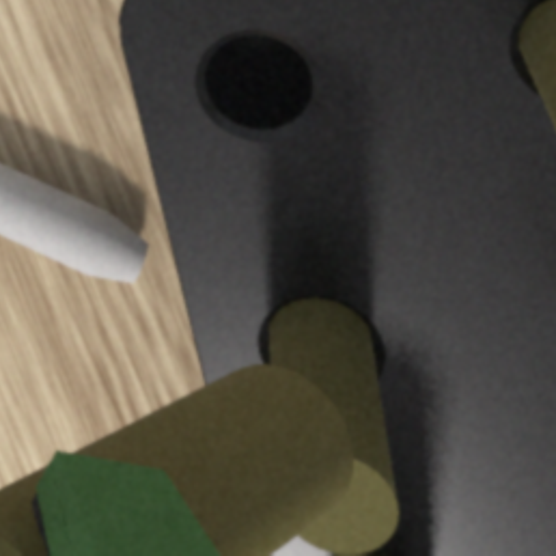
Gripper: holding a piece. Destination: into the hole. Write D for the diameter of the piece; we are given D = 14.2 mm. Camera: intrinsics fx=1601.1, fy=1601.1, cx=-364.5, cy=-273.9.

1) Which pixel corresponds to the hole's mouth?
(258,85)
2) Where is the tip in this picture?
(277,441)
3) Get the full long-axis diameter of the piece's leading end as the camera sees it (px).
170
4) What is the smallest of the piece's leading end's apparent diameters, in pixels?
131
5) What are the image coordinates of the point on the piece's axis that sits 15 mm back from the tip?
(214,480)
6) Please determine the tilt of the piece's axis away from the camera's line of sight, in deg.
26
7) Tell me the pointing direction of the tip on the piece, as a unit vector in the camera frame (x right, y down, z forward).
[0.67, 0.10, 0.73]
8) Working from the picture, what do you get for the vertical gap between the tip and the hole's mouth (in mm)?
84.8
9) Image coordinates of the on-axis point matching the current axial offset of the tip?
(278,440)
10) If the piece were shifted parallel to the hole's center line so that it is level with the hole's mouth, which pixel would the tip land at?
(258,86)
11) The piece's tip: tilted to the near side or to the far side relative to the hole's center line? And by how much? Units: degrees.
19° to the far side
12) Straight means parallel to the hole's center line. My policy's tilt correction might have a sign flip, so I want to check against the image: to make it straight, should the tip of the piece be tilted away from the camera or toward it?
The tip should be tilted toward the camera.
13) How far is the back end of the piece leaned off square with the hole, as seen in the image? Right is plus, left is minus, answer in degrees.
-21°
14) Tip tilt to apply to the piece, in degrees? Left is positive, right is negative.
+21°
